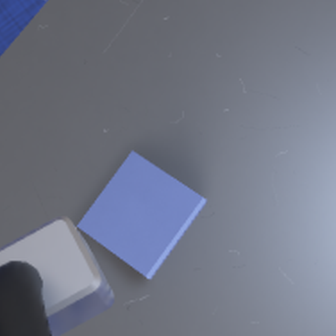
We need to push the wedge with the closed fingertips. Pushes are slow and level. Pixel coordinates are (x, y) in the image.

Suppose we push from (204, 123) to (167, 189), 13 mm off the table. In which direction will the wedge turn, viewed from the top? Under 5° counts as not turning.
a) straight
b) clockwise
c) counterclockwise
a
